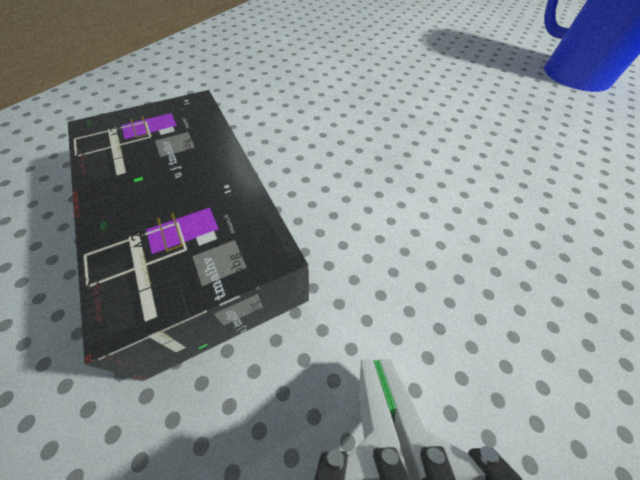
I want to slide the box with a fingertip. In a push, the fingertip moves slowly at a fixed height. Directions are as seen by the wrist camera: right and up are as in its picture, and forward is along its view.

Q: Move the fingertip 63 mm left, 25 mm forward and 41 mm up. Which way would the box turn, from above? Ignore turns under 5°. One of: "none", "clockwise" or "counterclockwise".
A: none

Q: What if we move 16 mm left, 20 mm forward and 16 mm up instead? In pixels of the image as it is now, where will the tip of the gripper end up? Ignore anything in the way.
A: (336, 328)

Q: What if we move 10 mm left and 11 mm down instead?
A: (351, 403)

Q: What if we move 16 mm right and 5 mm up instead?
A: (411, 367)

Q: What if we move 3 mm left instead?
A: (367, 379)

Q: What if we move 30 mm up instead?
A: (374, 312)

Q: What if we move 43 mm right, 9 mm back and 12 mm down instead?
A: (485, 419)
